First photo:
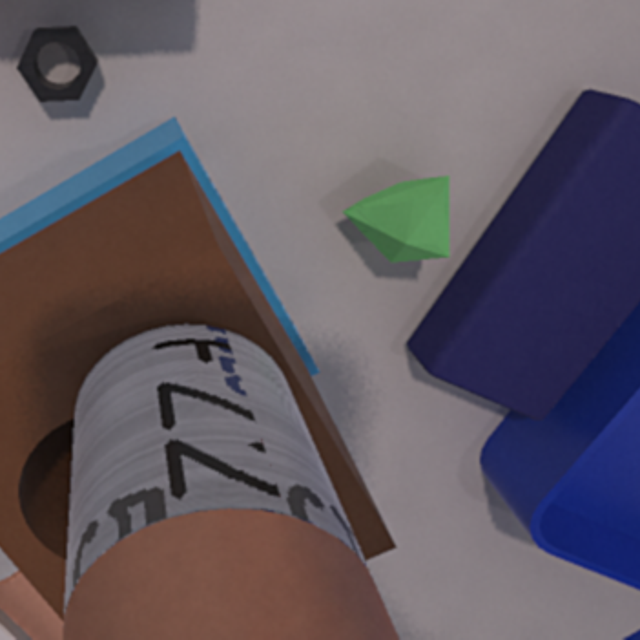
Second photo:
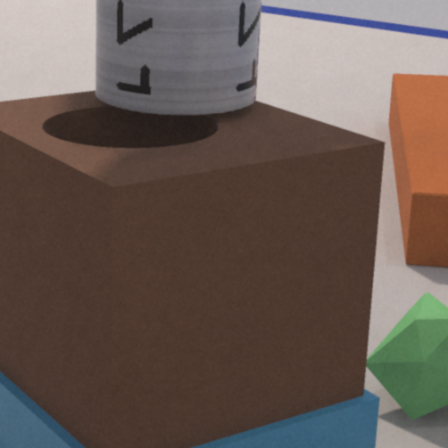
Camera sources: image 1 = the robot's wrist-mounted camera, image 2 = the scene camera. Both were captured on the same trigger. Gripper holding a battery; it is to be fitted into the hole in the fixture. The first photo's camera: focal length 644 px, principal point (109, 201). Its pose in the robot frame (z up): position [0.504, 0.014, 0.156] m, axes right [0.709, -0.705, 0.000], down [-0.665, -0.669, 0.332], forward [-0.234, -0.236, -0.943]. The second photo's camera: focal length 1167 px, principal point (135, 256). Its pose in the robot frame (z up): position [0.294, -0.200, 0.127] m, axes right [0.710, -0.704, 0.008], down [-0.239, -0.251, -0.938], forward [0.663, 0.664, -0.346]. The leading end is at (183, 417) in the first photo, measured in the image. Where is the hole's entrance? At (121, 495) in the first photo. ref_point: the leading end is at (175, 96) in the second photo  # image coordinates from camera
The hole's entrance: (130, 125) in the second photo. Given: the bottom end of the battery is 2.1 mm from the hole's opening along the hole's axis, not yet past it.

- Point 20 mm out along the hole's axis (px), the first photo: (124, 608)
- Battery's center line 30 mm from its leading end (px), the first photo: (216, 602)
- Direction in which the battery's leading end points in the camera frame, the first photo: [-0.01, -0.35, 0.94]
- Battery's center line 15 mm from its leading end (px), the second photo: (178, 23)
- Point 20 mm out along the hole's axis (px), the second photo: (130, 21)
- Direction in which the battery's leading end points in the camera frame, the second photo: [-0.02, 0.93, 0.36]
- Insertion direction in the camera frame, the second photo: [-0.01, 0.94, 0.35]
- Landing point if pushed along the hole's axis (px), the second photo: (175, 106)
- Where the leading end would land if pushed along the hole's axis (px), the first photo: (181, 409)
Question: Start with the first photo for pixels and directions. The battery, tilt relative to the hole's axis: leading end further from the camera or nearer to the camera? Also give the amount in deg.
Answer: Nearer, 1°
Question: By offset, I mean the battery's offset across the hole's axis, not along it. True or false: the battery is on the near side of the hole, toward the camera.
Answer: True
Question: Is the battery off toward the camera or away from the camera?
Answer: toward the camera
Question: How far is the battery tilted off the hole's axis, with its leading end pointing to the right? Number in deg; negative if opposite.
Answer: -1
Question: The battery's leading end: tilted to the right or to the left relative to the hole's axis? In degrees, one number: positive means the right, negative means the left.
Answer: -1
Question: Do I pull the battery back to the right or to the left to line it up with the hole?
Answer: left
